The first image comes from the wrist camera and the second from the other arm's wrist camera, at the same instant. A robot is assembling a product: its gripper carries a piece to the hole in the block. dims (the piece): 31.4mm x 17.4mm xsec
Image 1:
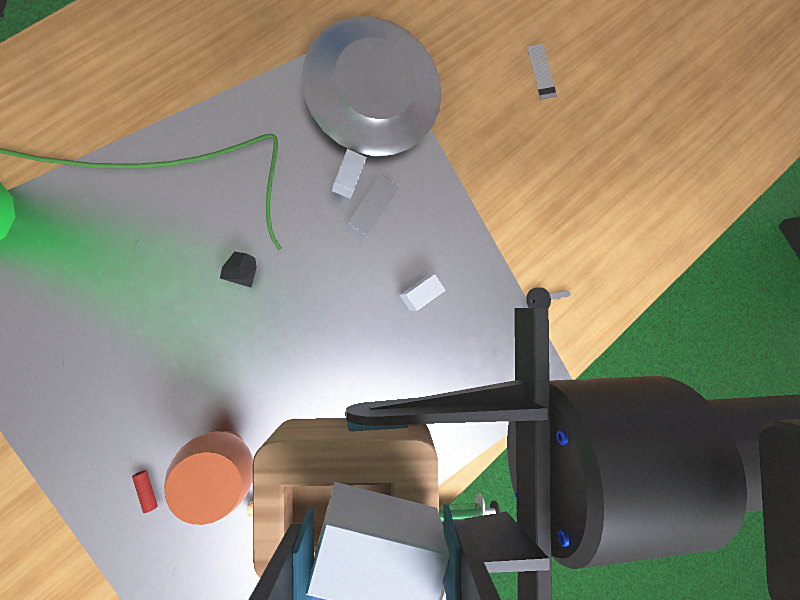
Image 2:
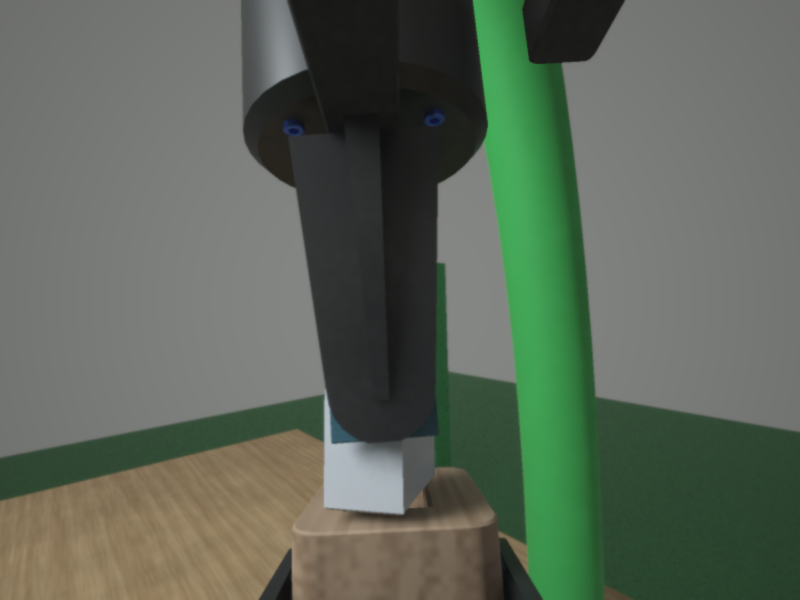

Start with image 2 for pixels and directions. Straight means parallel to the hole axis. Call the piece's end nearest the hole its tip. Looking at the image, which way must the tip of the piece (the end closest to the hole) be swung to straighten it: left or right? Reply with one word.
right
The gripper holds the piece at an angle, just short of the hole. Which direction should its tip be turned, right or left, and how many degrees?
Right, 2 degrees
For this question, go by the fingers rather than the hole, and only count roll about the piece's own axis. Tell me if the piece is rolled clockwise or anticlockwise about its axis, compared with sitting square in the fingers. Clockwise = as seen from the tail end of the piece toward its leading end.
Clockwise
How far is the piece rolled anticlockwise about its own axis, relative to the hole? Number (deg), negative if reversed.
-16
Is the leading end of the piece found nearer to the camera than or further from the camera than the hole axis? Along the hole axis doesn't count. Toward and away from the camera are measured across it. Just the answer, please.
Nearer
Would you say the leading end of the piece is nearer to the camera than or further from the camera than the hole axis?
Nearer
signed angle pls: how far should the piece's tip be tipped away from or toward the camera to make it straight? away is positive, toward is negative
-2°
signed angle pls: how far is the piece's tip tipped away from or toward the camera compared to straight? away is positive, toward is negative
+2°
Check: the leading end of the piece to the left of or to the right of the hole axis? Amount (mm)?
Left, 1.0 mm
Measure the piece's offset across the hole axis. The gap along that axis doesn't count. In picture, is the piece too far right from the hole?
No
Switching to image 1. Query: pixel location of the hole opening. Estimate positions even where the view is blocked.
[337, 517]
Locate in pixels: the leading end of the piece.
[378, 523]
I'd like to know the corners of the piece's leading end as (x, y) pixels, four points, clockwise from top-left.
[336, 483], [434, 508], [420, 562], [320, 537]
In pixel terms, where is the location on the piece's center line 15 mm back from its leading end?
[378, 550]
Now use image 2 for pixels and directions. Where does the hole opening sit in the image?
[390, 489]
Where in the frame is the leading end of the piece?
[386, 491]
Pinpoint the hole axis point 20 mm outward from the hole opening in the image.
[387, 412]
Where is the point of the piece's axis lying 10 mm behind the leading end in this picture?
[385, 448]
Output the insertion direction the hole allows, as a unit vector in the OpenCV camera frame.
[0.05, 0.98, -0.18]
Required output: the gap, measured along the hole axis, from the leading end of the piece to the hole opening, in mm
2.6 mm
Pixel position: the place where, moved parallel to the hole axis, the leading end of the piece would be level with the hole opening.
[386, 503]
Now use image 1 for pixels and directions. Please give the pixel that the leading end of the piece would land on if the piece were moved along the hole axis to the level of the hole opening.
[378, 518]
